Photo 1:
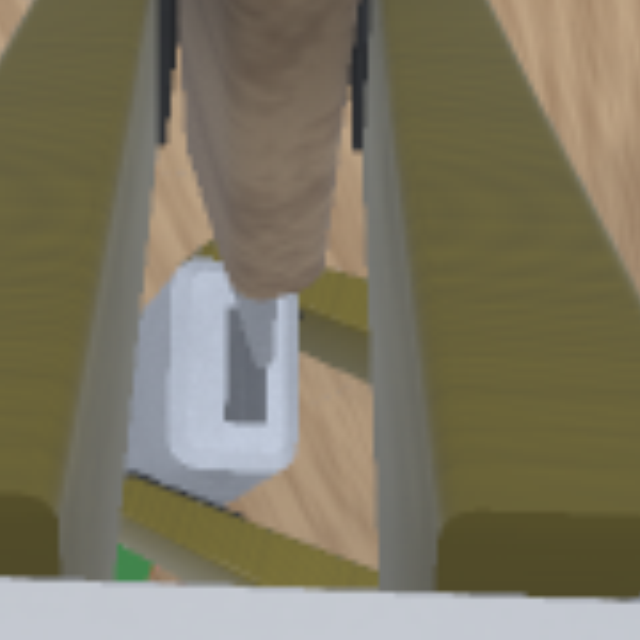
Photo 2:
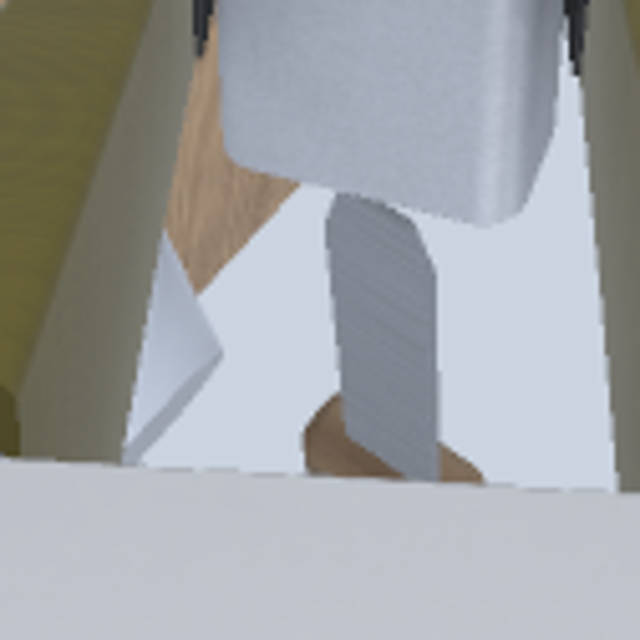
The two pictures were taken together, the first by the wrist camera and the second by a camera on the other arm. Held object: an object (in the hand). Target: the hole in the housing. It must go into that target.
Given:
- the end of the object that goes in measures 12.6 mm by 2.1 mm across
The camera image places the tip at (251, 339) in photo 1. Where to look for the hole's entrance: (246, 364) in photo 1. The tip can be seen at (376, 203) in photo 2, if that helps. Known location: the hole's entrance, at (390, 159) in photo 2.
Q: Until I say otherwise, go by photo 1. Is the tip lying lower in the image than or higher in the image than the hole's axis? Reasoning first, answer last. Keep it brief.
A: Tip at (251, 339), hole at (246, 364)
Gap along the axis ≈ 7.3 mm
Pushed straight in, it lands at (238, 350)
Its miss has a component of 13.1 px up in the image
Scale that way ≈ 7.08 px/mm
Offset = 13.1 / 7.08 = 1.9 mm
So: higher

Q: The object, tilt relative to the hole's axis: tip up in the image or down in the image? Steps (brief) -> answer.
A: Tip at (251, 339)
50 mm back along its center line: (254, 219)
If it were straight, that would be at (359, 240)
The difference has a component of 17.7 px up in the image
At about 8.4 px/mm, that's 17.7 / 8.4 = 2.1 mm
Its rear end leans asin(2.1 / 50) = 2° that way, so its tip points down in the image
So: down

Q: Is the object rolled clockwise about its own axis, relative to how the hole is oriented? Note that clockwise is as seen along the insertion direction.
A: no

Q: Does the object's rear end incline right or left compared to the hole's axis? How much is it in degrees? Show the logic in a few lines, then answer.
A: Tip at (251, 339)
50 mm back along its center line: (254, 219)
If it were straight, that would be at (359, 240)
The difference has a component of 101.6 px left
At about 8.29 px/mm, that's 101.6 / 8.29 = 12.3 mm
Its rear end leans asin(12.3 / 50) = 14° that way, so its tip points right
So: 14 deg left
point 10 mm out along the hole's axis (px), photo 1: (264, 348)
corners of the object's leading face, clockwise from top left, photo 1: (238, 311), (245, 309), (263, 366), (256, 369)
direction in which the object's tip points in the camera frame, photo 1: [0.00, 0.49, 0.87]
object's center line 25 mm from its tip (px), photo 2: (384, 331)
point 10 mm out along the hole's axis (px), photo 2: (389, 236)
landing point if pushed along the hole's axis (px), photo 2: (376, 147)

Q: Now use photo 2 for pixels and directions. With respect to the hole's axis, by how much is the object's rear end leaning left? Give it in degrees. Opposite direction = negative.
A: -2

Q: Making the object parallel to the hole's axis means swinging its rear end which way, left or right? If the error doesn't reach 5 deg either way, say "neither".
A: neither

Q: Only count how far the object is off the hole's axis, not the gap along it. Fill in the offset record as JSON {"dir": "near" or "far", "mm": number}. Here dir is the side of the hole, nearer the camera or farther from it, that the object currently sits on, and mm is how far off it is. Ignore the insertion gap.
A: {"dir": "far", "mm": 1.7}

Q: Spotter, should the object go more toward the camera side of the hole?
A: Yes
